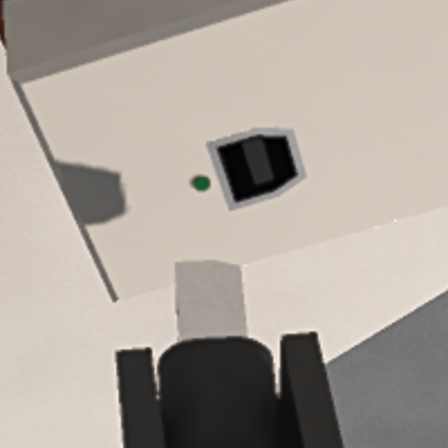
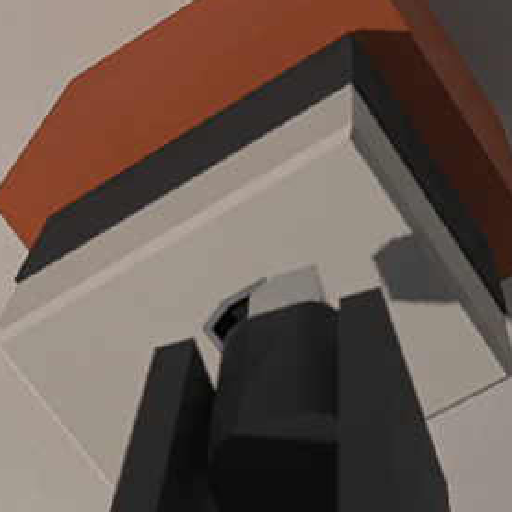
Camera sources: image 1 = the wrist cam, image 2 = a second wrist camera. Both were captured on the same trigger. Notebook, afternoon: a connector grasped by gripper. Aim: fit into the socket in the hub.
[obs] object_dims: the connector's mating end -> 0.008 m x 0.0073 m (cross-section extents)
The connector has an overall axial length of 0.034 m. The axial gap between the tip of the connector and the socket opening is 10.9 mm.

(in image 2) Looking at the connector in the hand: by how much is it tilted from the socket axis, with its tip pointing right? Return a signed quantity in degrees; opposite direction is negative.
-1
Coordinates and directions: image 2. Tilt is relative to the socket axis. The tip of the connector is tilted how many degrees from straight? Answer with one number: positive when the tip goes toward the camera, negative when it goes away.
-6°
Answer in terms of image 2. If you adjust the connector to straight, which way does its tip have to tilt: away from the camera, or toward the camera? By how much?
Toward the camera, 6 degrees
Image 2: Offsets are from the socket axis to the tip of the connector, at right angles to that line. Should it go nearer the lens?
No
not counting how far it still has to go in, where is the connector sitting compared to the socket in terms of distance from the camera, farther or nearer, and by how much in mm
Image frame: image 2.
nearer, 9.3 mm
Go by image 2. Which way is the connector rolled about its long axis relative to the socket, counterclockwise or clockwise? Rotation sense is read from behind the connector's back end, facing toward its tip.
clockwise
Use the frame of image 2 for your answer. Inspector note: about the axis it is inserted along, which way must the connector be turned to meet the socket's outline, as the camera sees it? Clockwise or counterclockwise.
counterclockwise
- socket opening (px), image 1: (258, 165)
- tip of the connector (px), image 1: (207, 283)
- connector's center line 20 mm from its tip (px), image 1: (220, 426)
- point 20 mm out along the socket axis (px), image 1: (285, 287)
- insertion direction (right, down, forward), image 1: [-0.12, -0.78, 0.62]
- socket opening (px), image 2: (254, 332)
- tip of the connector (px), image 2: (293, 308)
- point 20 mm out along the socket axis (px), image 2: (241, 433)
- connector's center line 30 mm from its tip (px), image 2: (290, 456)
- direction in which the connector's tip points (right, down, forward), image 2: [0.04, -0.25, 0.97]
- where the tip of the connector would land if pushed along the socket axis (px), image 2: (296, 261)
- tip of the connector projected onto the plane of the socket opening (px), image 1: (196, 218)
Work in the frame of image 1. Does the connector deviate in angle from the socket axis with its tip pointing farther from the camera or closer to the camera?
closer
